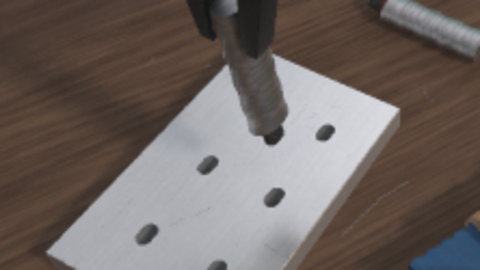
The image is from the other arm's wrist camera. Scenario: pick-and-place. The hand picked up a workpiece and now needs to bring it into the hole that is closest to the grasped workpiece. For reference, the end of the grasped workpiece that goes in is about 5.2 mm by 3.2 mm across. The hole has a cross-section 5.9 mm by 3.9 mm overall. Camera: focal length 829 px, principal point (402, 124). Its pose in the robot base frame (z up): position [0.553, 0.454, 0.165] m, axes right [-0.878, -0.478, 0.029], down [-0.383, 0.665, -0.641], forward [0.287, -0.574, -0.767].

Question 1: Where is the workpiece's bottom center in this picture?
(274, 137)

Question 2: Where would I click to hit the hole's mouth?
(274, 197)

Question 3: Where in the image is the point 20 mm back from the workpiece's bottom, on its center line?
(252, 67)

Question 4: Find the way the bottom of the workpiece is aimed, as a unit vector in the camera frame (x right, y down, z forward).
[0.12, 0.71, 0.70]

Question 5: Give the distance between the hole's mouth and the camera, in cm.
19.4 cm

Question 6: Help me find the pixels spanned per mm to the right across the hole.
4.4

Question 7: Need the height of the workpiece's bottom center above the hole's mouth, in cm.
1.9

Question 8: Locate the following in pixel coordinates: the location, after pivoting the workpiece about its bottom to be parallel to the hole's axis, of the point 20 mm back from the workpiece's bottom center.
(265, 73)

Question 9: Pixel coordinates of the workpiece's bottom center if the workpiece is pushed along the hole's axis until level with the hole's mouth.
(282, 190)

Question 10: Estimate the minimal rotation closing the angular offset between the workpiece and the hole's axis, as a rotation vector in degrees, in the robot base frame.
[-1, -10, 0]

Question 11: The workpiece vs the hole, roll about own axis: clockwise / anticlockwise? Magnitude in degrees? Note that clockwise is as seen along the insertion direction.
Hard to tell from this view: somewhere between 4 deg clockwise and 24 deg anticlockwise. I'd look again from closer, or from another side.

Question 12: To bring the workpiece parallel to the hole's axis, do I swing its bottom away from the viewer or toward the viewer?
Away

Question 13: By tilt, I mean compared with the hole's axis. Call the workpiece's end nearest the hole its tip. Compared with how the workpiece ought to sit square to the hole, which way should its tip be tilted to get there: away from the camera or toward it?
Away from the camera

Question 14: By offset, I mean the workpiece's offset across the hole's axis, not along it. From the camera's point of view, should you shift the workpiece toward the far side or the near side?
The near side

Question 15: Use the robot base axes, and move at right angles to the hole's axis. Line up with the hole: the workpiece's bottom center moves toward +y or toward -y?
+y

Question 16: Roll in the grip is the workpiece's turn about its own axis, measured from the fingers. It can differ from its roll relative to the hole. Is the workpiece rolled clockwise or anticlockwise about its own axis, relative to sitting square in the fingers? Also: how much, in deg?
Can't tell exactly from this view: somewhere between 13 deg clockwise and 15 deg anticlockwise. I'd look again from closer, or from another side.

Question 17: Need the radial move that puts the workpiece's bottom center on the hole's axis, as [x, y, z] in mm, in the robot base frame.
[0.5, 2.6, 0.0]

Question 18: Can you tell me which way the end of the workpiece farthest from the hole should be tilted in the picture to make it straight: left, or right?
Right

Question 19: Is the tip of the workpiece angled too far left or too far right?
Too far right
